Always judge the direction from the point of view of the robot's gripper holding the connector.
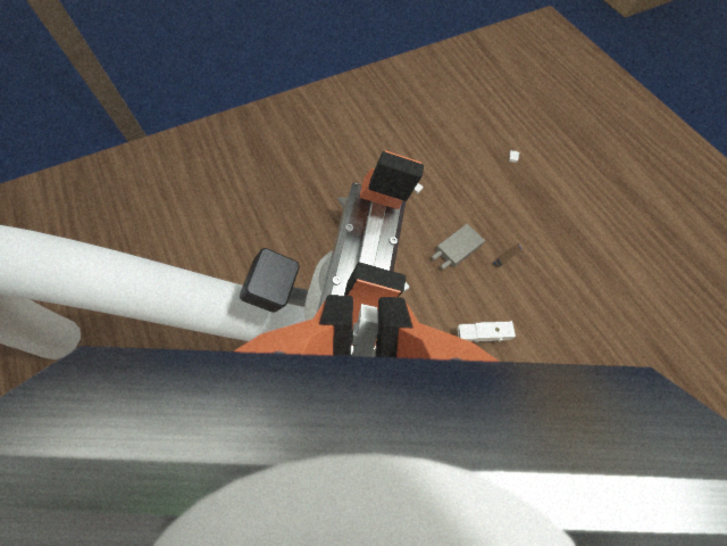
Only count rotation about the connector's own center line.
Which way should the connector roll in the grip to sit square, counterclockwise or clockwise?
counterclockwise

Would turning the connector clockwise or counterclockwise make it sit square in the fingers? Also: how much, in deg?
10.5° counterclockwise
